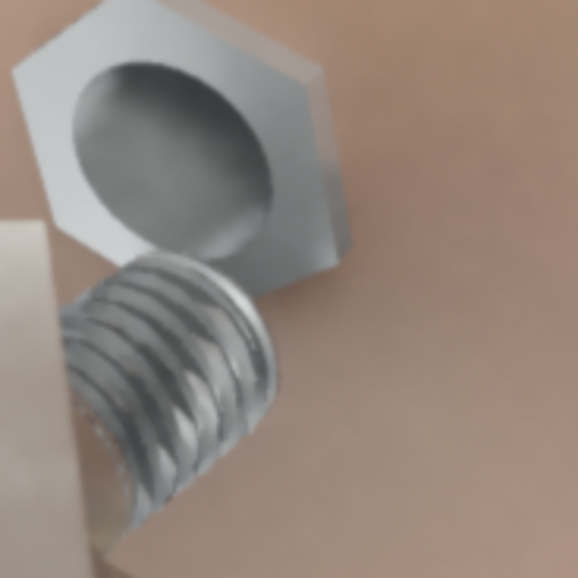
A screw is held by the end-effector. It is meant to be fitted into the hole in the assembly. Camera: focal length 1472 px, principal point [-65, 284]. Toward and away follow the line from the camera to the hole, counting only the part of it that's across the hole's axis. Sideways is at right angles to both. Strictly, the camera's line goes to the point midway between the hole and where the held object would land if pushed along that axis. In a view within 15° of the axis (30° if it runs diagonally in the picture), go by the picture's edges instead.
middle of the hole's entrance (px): [168, 163]
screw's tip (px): [197, 337]
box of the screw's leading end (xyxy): [123, 252, 278, 419]
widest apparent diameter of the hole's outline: 228 px
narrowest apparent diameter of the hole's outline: 163 px
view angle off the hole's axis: 45°
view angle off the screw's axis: 49°
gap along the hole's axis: 4.4 mm
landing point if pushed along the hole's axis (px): [220, 311]
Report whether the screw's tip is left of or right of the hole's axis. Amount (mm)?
right, 13.0 mm
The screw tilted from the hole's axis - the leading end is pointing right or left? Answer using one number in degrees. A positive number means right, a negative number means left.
9
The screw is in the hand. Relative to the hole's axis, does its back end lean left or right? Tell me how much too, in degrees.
left, 9°
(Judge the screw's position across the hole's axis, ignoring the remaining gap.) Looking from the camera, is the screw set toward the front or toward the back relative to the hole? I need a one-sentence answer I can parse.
It is set toward the back.
